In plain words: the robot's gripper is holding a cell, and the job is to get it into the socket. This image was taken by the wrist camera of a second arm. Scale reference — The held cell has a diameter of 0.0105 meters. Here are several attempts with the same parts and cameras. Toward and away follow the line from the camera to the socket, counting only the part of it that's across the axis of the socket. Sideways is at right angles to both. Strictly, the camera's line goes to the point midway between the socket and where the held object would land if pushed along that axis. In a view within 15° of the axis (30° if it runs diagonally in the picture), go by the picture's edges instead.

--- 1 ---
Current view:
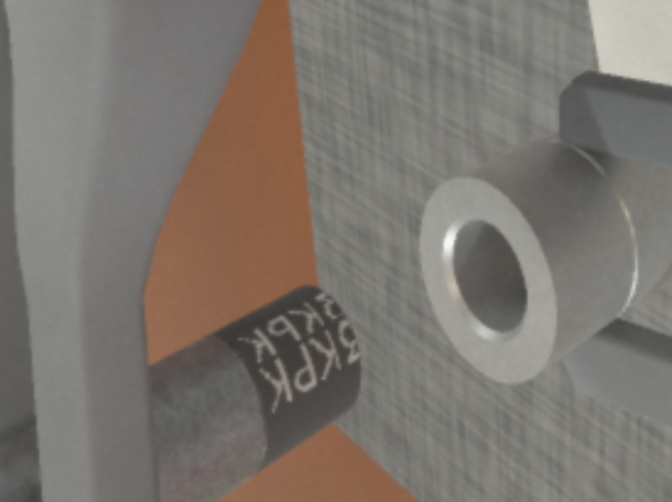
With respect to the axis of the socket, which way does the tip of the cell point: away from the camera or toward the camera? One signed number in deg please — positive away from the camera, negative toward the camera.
4
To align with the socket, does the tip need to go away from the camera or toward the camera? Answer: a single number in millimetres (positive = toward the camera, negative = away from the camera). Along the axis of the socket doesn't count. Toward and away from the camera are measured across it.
-2.3
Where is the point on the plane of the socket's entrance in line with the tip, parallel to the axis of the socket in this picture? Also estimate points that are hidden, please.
(489, 256)

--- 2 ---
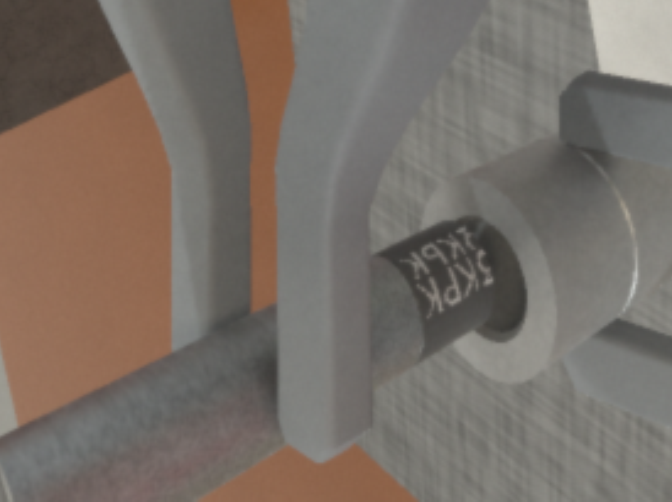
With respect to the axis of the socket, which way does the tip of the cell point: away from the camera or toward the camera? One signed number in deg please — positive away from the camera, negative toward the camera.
0
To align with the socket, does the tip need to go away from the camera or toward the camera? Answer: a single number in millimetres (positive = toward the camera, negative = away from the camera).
2.4
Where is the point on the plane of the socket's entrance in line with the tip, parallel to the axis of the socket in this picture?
(464, 270)

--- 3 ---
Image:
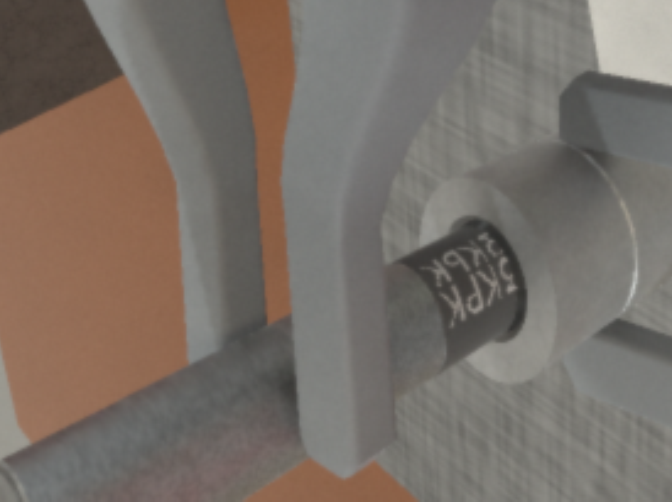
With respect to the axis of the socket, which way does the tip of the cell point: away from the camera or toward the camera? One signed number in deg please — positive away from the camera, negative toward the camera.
0
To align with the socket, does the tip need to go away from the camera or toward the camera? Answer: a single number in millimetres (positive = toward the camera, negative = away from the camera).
0.0
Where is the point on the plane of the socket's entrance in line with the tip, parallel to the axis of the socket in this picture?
(483, 278)

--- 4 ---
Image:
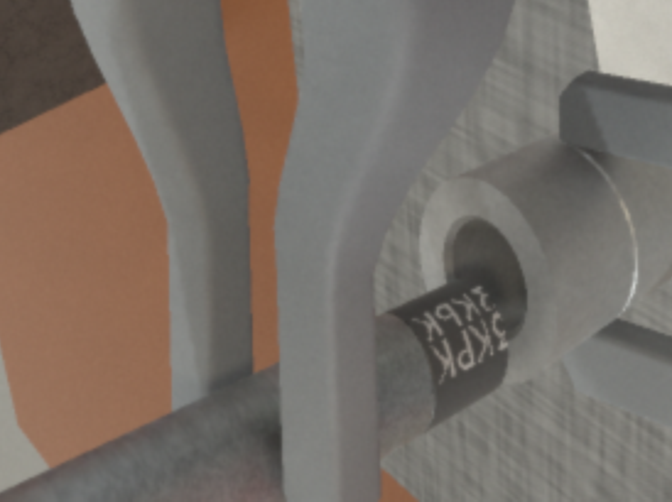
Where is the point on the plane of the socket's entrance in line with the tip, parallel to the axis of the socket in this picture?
(487, 325)

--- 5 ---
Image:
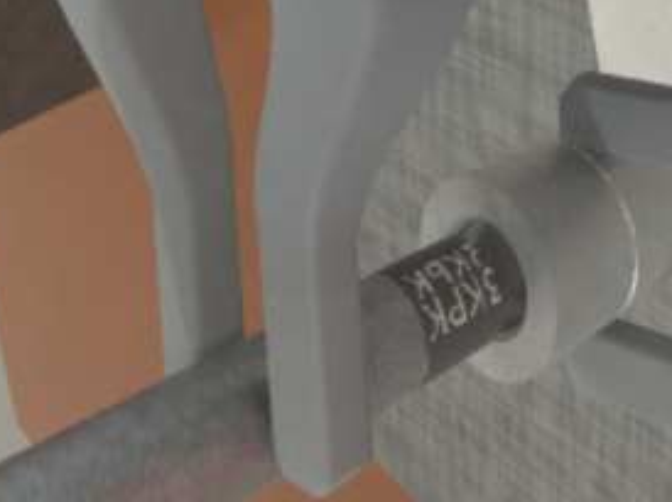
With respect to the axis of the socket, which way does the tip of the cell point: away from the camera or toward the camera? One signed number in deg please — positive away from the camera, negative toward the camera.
0
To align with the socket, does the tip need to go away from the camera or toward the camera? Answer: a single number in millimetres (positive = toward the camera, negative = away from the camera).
-0.2
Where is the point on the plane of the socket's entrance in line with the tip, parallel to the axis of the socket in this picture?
(484, 278)

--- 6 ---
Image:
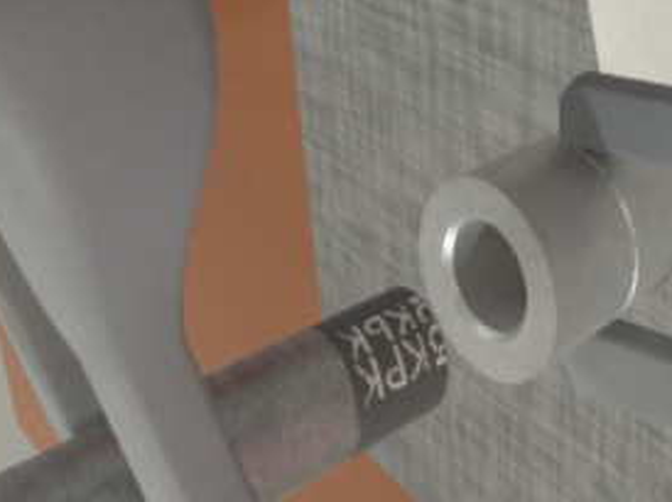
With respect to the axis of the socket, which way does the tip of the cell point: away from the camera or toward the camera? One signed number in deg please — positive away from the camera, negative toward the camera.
-2
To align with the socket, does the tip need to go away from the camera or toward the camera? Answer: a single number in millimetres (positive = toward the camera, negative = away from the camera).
-1.1
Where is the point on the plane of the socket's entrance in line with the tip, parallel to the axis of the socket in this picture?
(498, 295)

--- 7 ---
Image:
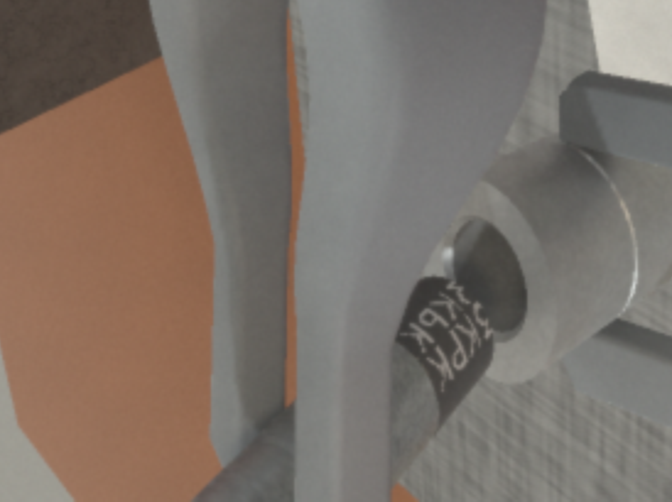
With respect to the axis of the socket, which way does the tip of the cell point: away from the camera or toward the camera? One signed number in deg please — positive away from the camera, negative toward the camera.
9
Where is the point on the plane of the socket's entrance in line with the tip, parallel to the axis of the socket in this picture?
(485, 304)

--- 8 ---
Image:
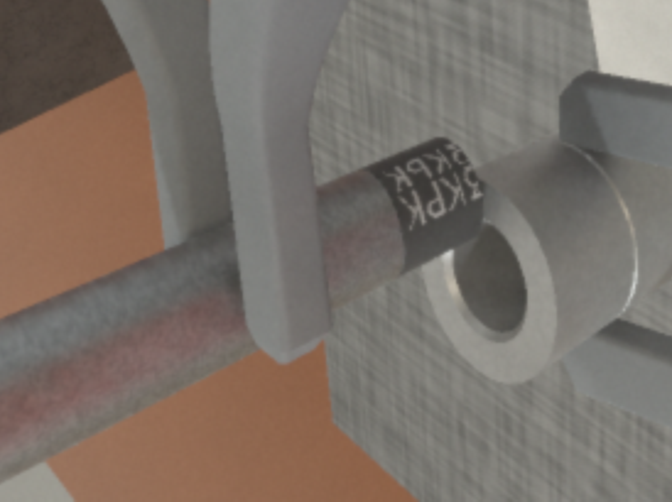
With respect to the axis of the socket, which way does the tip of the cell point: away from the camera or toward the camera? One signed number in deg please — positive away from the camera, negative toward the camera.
-7
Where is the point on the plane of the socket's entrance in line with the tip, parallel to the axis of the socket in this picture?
(460, 184)
